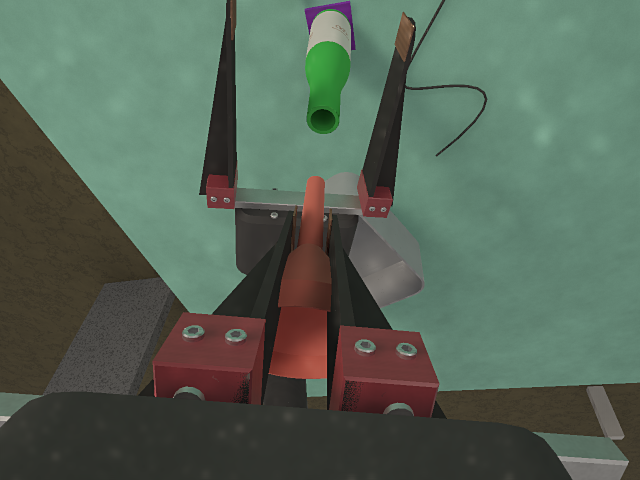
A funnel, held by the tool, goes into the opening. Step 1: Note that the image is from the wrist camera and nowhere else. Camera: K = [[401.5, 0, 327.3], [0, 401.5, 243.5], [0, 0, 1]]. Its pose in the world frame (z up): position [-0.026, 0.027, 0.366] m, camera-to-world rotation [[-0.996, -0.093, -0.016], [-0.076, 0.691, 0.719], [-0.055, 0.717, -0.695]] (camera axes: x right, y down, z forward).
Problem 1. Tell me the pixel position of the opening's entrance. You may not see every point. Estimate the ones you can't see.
[322, 120]

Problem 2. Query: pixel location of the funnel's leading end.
[315, 182]

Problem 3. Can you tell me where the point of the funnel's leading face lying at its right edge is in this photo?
[324, 183]

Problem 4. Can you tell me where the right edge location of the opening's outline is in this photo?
[335, 121]

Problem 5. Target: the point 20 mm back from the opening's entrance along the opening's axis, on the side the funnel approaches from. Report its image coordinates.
[321, 139]

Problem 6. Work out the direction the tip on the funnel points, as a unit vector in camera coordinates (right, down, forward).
[0.04, -0.76, 0.64]

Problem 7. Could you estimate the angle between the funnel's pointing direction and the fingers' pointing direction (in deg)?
29°

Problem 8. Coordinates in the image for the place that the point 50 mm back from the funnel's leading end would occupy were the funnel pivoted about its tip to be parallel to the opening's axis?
[308, 259]

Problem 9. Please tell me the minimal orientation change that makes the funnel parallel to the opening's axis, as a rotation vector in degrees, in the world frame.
[0, 0, 0]

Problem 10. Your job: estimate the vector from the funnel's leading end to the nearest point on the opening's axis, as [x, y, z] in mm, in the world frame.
[-0.6, 5.8, -0.4]

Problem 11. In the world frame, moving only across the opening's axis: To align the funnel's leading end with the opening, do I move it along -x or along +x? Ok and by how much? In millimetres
-x, 0.6 mm

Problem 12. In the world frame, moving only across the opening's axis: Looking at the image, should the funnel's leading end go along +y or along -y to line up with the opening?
+y

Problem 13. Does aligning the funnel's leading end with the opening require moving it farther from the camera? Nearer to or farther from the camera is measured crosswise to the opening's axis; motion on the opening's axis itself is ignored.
yes

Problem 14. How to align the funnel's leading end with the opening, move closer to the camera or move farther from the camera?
farther
